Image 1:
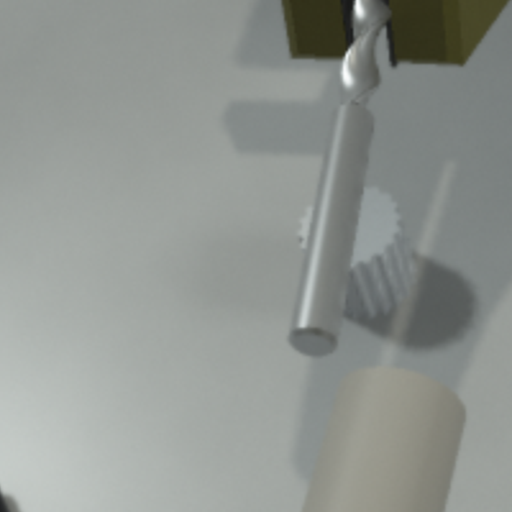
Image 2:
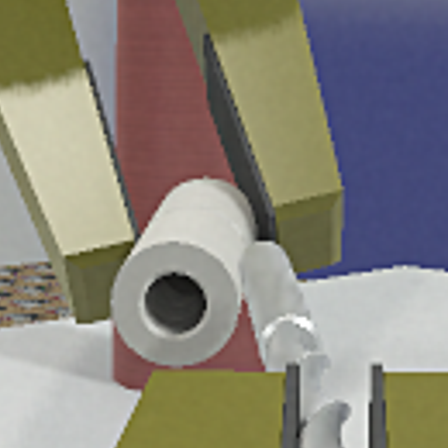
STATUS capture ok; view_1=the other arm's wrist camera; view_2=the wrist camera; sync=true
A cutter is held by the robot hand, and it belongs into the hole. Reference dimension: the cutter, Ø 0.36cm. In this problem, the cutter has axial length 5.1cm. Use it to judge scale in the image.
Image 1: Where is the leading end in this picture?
(312, 345)
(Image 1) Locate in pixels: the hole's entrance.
(402, 403)
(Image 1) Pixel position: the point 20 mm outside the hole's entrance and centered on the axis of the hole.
(455, 195)
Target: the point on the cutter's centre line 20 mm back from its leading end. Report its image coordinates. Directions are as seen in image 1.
(348, 143)
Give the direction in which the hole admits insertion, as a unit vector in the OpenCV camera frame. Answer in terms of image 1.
[-0.26, 0.85, -0.46]
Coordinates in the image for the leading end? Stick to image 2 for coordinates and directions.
(263, 264)
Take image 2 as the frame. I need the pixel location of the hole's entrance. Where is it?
(174, 304)
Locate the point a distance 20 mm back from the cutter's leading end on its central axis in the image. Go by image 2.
(286, 334)
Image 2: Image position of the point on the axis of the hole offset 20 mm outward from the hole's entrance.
(142, 380)
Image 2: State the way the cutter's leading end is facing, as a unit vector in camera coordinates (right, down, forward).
[-0.10, -0.12, 0.99]
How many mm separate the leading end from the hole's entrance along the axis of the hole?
1.8 mm
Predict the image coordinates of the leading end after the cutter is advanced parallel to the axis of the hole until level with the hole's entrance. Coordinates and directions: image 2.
(264, 259)
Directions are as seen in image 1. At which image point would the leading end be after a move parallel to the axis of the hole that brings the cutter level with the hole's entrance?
(305, 366)
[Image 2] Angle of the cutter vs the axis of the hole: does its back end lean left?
no
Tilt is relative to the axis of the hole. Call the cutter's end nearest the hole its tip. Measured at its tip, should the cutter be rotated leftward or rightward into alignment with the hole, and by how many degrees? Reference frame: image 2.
Rightward, 6°
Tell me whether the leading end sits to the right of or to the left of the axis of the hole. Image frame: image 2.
right
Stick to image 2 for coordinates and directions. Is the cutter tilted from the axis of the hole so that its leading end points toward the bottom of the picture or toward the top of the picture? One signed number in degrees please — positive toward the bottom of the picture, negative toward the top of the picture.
0
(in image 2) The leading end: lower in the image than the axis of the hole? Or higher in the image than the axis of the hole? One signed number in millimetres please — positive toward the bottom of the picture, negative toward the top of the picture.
-3.4
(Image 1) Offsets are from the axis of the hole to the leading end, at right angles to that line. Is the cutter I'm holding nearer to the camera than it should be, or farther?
It's nearer than it should be.
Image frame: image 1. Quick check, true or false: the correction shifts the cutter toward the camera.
False
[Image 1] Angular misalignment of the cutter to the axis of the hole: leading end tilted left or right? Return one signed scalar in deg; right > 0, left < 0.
6
